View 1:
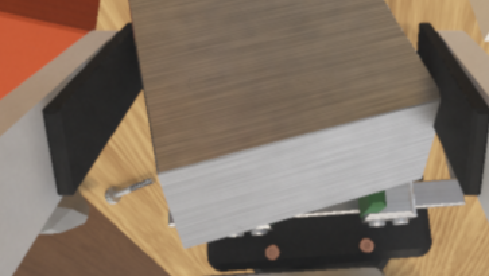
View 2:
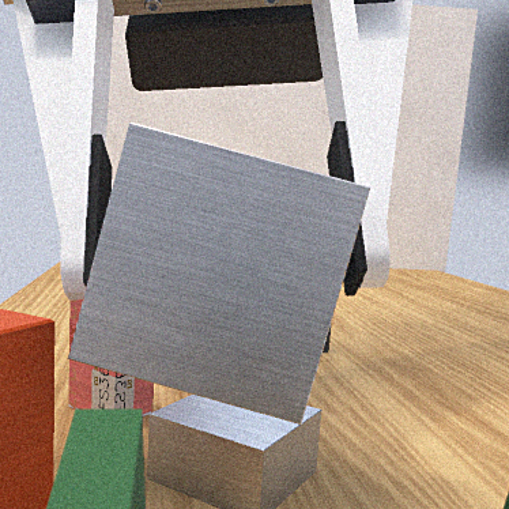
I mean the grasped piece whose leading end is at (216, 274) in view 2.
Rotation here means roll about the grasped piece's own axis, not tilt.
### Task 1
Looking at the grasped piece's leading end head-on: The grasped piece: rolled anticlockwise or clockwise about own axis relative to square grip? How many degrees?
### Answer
Clockwise, 18°

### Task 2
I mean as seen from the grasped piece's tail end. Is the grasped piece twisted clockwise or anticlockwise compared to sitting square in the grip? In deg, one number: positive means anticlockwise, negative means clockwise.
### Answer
18

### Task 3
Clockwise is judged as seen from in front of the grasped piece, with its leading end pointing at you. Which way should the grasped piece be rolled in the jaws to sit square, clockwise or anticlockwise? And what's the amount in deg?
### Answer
Anticlockwise, 18°

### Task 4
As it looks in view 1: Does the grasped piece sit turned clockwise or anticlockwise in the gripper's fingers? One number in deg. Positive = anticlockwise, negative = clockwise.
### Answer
18
